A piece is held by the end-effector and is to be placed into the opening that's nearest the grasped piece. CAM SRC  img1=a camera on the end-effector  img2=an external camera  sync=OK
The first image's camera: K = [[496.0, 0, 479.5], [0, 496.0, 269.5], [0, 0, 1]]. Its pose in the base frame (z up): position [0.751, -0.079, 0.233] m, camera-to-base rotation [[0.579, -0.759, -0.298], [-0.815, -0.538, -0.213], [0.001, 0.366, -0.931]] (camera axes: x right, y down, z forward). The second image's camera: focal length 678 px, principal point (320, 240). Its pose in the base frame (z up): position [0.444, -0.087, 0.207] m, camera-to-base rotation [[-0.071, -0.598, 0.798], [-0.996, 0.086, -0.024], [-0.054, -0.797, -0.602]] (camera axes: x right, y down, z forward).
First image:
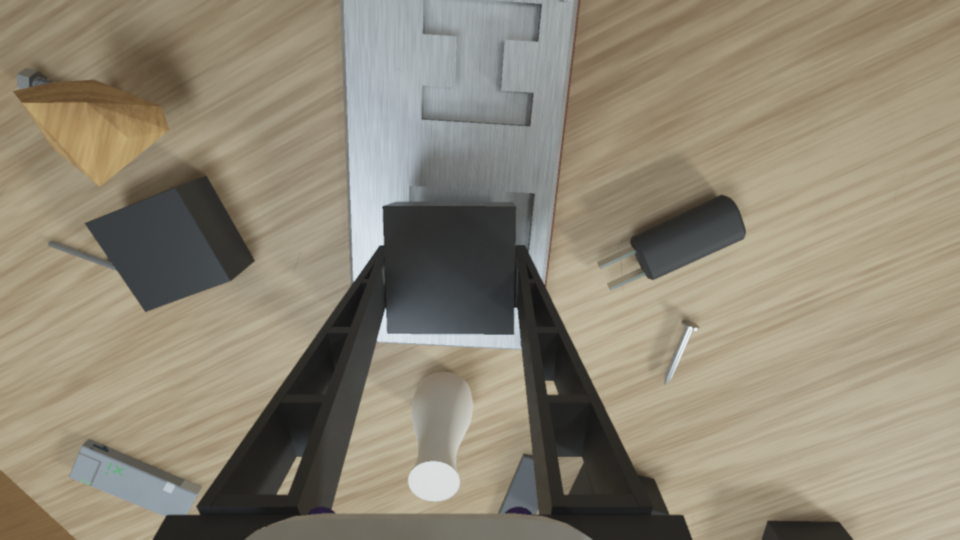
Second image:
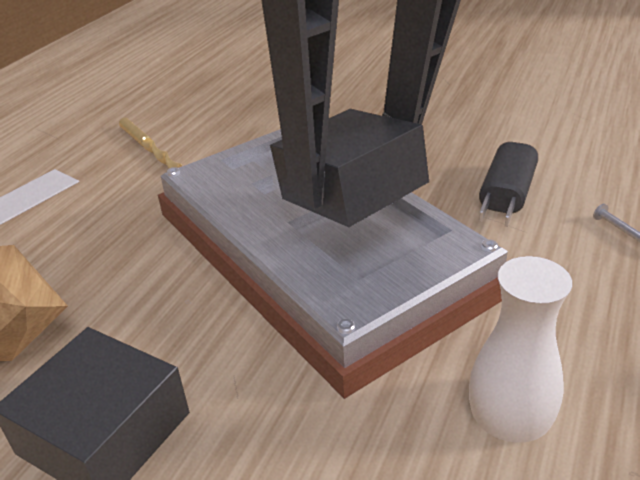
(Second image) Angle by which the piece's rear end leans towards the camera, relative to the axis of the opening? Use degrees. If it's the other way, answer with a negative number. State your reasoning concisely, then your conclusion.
Leading end at (354, 191)
20 mm back along its center line: (347, 148)
If it were straight, that would be at (353, 150)
The difference has a component of 2.9 px further from the camera
At about 1.2 px/mm, that's 2.9 / 1.2 = 2.4 mm
Its rear end leans asin(2.4 / 20) = 7° that way, so its leading end points nearer to the camera
Answer: -7

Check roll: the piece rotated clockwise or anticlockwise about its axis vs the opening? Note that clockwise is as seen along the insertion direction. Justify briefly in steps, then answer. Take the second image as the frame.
Across its leading end, its midline runs from (313, 213) to (392, 171)
Matched to the opening, that would run from (311, 212) to (394, 171)
So it's rolled about 3° anticlockwise
Answer: anticlockwise

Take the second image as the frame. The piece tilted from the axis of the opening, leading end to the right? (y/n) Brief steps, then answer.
Leading end at (354, 191)
20 mm back along its center line: (347, 148)
If it were straight, that would be at (353, 150)
The difference has a component of 6.3 px to the left
At about 2.4 px/mm, that's 6.3 / 2.4 = 2.6 mm
Its rear end leans asin(2.6 / 20) = 7° that way, so its leading end points to the right
Answer: yes

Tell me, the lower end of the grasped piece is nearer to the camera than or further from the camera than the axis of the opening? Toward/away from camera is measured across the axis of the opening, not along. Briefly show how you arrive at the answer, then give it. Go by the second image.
The second image: leading end at (354, 191), opening at (368, 226)
The first image: leading end at (454, 259), opening at (468, 249)
Let g be the gap along the axis, d the offset away from the second image's camera, and s the offset to the right in the second image
s ≈ -5.7 mm
In the second image it looks 15.2 mm out along the axis: 0.81 g + 0.59 d + 0.01 s = 15.2
In the first image it looks 4.3 mm out along the axis: 0.33 g - 0.75 d + 0.58 s = 4.3
Solving: g = 19.9 mm, d = -1.4 mm
Answer: nearer
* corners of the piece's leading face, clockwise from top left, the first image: (396, 201), (512, 201), (511, 314), (399, 313)
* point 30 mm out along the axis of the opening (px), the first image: (467, 274)
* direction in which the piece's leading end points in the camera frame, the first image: [0.02, -0.19, 0.98]
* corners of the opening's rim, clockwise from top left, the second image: (287, 222), (375, 182), (452, 230), (358, 280)
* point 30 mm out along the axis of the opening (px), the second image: (367, 169)
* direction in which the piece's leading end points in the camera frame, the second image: [0.18, 0.85, 0.49]
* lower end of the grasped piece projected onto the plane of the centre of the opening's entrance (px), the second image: (355, 228)
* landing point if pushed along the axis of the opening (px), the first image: (456, 243)
